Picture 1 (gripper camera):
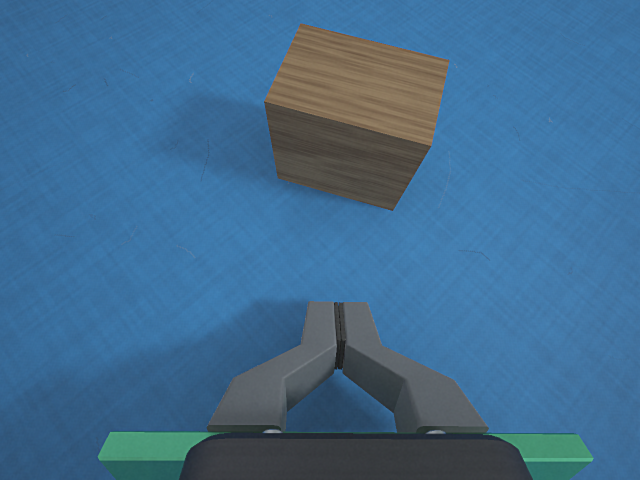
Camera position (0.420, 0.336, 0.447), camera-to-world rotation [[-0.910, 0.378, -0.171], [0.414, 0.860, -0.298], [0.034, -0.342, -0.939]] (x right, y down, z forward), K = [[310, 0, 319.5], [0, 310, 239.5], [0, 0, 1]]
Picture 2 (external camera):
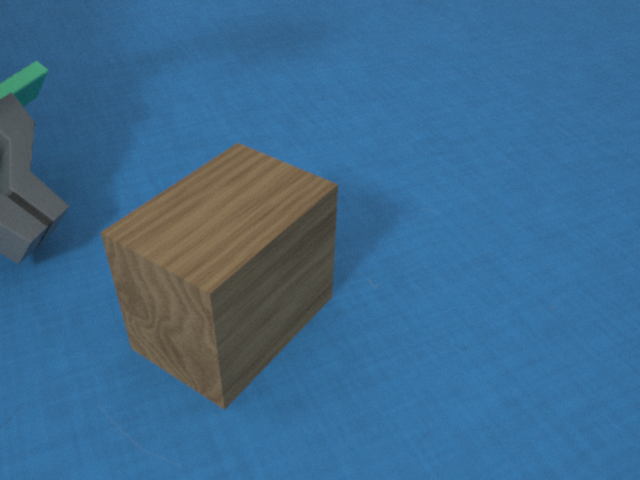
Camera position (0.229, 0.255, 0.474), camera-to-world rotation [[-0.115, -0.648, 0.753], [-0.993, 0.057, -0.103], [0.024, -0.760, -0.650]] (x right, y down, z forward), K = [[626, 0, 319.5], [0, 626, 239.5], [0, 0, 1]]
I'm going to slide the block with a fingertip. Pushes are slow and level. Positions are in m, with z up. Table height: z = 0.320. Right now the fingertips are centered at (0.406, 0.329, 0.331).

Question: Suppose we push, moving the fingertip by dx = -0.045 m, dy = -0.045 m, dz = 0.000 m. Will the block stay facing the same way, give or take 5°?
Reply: No.

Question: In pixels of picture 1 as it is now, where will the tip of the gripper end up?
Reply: (384, 177)

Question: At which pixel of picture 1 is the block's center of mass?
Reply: (351, 127)

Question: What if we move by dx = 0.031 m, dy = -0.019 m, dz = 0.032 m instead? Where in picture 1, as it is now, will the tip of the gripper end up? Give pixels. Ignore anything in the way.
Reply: (214, 287)

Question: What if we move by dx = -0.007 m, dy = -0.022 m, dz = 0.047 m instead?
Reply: (339, 205)

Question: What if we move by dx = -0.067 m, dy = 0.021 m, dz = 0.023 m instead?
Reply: (564, 282)

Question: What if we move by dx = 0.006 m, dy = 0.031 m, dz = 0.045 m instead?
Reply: (395, 452)
